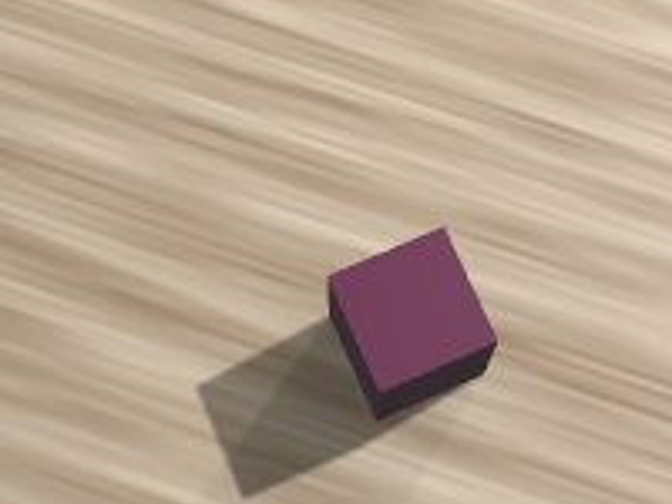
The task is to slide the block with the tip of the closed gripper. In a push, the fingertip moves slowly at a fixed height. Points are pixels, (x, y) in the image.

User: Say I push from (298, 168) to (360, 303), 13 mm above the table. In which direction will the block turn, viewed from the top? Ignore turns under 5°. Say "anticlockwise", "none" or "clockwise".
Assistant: anticlockwise
